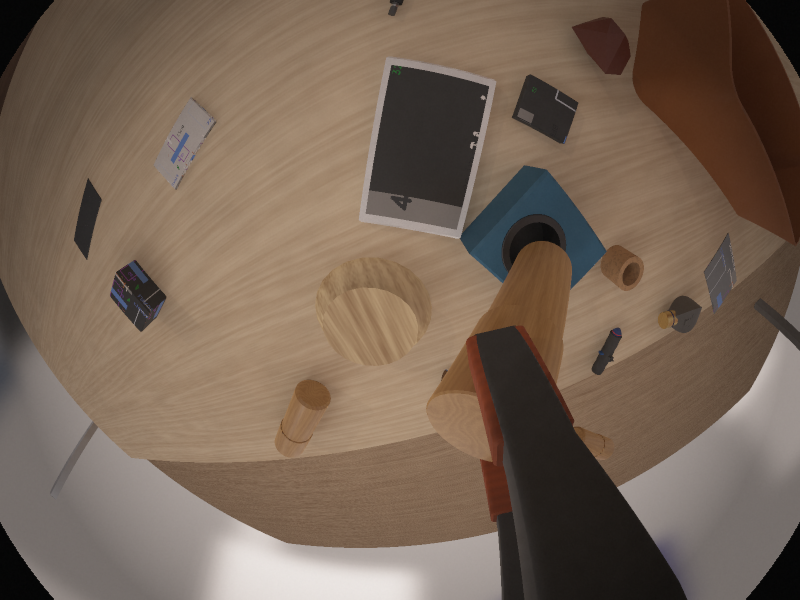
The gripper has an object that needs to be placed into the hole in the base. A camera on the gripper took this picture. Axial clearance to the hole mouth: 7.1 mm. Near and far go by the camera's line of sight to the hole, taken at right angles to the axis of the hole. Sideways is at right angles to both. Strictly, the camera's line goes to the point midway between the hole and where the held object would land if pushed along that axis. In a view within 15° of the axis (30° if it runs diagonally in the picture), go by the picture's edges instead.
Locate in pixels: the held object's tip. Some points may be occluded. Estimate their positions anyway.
[543, 267]
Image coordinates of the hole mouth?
[535, 250]
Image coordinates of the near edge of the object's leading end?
[528, 247]
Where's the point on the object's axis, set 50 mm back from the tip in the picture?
[522, 331]
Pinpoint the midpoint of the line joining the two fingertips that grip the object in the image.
[497, 402]
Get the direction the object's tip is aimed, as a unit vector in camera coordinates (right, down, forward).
[0.54, -0.52, 0.66]
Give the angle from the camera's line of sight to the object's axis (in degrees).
27 degrees
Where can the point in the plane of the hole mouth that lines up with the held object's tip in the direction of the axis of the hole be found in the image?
[537, 261]
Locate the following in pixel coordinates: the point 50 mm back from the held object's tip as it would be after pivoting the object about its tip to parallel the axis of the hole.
[601, 327]
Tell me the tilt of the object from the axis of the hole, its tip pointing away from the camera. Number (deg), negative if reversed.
24
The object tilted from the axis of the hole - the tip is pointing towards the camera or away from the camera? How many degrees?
away, 24 degrees
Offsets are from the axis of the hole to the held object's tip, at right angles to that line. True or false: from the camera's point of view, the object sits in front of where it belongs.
False
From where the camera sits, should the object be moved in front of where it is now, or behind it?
in front
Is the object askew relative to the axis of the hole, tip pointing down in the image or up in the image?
up
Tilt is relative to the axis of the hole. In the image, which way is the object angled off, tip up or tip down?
Tip up
